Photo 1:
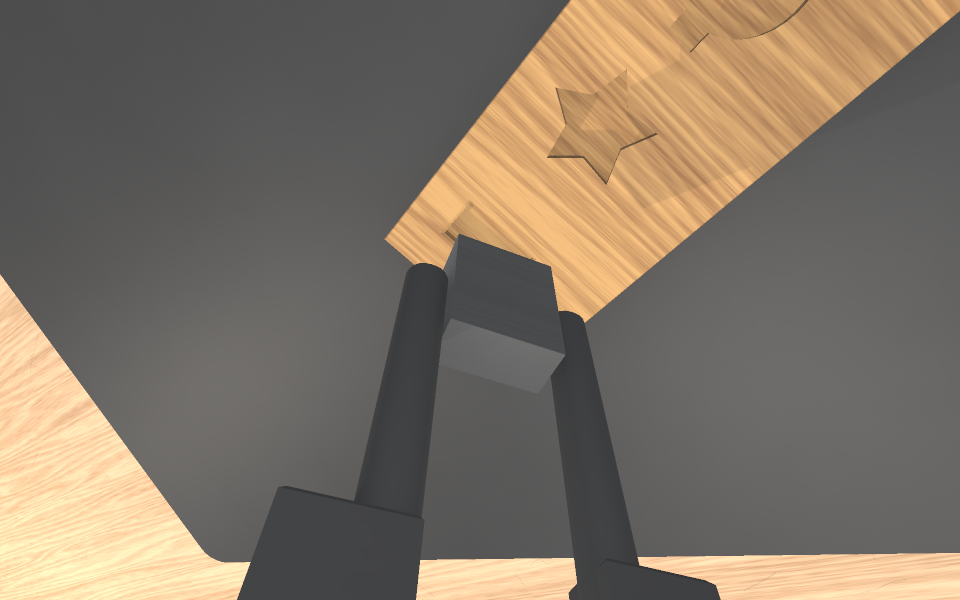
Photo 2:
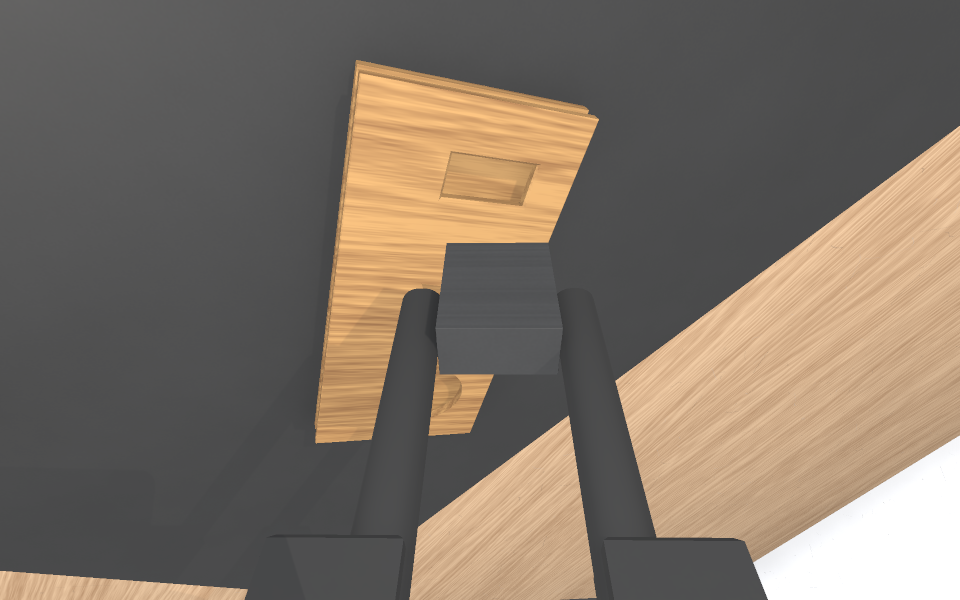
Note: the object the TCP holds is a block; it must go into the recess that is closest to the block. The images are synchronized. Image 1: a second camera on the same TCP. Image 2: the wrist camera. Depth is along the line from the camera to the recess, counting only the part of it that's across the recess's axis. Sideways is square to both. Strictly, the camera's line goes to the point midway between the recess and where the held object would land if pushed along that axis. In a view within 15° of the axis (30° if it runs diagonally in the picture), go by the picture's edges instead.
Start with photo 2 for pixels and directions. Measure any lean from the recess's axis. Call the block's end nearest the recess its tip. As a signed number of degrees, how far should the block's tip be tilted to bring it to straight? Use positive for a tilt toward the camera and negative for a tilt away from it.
+10.9°
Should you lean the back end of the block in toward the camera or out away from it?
away
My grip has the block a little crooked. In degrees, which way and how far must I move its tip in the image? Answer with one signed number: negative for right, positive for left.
12.7°
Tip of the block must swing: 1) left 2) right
1
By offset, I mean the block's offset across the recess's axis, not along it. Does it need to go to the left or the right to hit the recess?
right
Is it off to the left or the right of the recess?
left
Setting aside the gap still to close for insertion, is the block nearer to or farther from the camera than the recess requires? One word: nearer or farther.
farther
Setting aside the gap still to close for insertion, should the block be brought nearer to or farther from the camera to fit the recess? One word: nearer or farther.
nearer
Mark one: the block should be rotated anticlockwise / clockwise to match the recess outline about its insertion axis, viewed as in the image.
clockwise
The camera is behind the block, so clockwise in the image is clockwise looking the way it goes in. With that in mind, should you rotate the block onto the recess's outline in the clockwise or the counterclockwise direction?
Rotate it in the clockwise direction.
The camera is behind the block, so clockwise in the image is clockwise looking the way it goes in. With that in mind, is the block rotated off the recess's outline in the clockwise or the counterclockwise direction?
It's rotated off in the counterclockwise direction.
